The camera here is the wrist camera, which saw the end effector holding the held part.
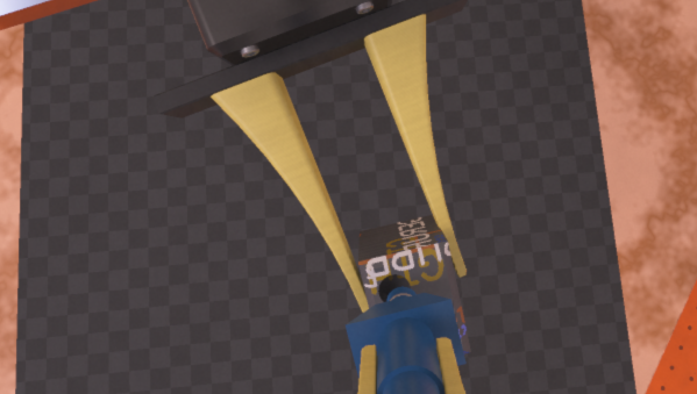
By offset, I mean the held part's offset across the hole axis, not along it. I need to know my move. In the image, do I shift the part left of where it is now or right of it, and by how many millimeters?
Left of it, 1.6 mm
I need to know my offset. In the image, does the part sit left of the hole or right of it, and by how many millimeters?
Right of it, 1.6 mm
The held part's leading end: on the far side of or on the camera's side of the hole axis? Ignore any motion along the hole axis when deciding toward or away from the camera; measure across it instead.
Far side
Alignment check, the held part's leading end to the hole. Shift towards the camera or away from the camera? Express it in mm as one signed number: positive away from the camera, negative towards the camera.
-1.4
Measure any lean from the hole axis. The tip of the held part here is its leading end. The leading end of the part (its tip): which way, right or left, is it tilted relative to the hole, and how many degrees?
Right, 2°
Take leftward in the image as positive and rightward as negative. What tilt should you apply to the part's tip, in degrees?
2°
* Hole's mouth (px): [394, 290]
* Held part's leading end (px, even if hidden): [402, 301]
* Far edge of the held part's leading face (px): [404, 315]
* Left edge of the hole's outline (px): [378, 293]
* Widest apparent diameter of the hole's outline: 33 px
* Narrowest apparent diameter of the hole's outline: 31 px
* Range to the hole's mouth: 14.4 cm
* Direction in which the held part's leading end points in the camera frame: [-0.05, -0.10, 0.99]
